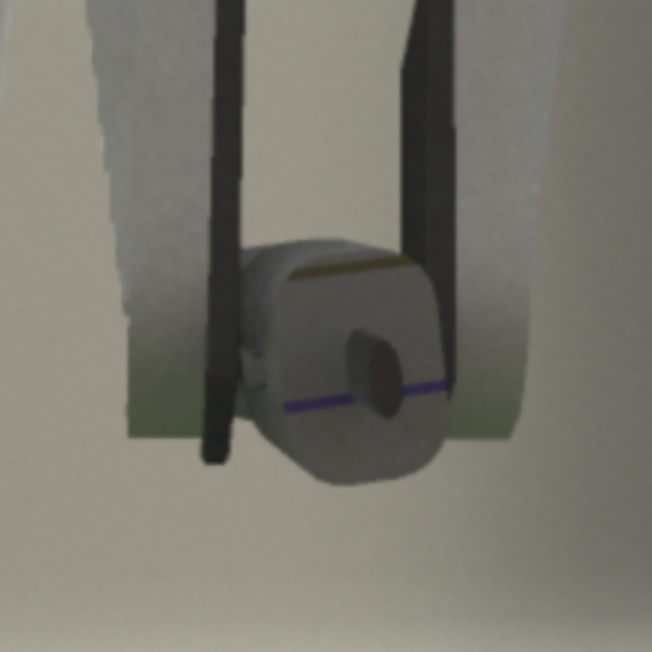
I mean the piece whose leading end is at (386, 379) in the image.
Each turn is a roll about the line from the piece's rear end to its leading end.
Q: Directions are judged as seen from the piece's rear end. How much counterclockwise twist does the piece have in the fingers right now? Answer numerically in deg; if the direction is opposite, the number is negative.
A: -8.2
